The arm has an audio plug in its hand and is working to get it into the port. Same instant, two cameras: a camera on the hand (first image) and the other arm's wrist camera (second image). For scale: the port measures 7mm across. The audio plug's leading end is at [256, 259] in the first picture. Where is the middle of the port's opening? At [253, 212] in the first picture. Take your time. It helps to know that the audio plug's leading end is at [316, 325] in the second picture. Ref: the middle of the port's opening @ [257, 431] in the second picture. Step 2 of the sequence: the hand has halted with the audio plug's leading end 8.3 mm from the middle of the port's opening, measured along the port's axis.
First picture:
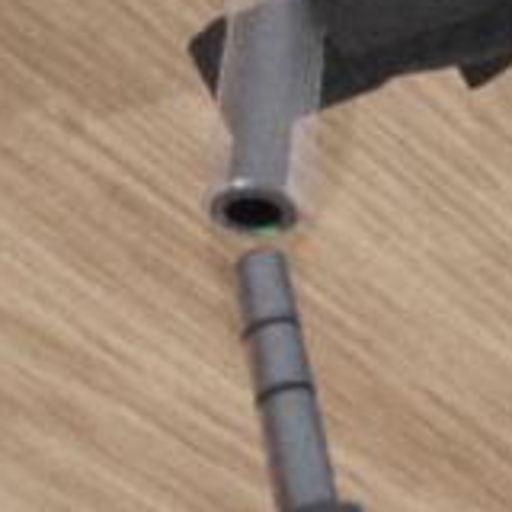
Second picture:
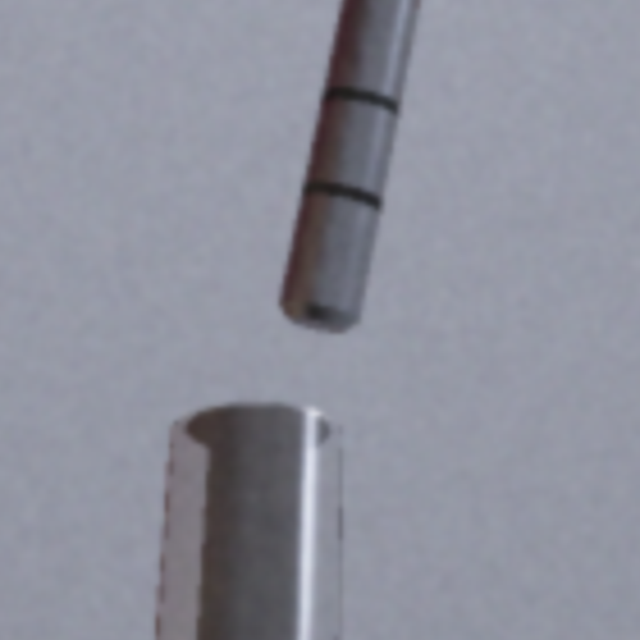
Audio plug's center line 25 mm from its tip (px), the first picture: [301, 476]
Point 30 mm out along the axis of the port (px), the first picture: [221, 468]
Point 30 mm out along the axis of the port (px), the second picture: [274, 60]
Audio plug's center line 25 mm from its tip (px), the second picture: [379, 11]
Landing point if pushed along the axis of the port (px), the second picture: [313, 437]
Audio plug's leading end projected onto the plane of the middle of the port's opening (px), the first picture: [264, 194]
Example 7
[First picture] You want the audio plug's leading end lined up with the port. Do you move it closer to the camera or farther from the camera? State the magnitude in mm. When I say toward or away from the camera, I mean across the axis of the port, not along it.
Farther, 4 mm
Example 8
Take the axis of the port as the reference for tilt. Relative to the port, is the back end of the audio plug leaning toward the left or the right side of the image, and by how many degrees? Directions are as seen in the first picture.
Toward the right side, 16 degrees
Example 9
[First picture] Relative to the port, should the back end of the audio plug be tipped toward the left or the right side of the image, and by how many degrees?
Toward the left side, 16 degrees
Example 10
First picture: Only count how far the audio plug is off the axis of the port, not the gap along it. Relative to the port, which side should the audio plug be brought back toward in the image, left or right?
Left
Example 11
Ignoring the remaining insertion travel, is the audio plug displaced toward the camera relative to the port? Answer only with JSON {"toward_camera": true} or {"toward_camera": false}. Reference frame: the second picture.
{"toward_camera": false}
